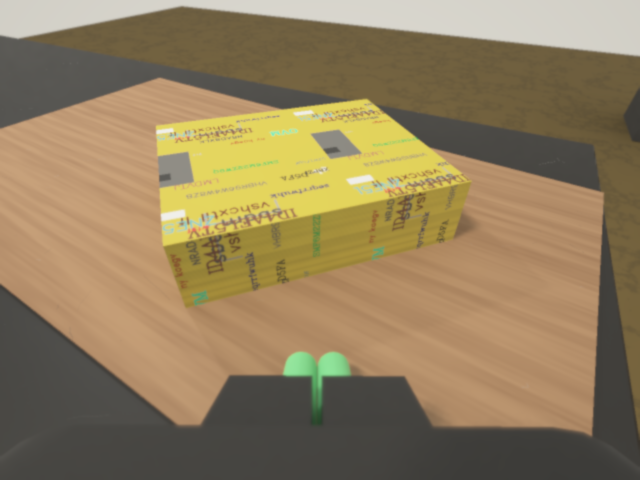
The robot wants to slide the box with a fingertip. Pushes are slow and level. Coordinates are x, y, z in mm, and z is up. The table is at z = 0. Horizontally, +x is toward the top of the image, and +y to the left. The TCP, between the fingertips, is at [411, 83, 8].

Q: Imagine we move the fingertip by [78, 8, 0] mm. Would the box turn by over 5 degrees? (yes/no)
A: no
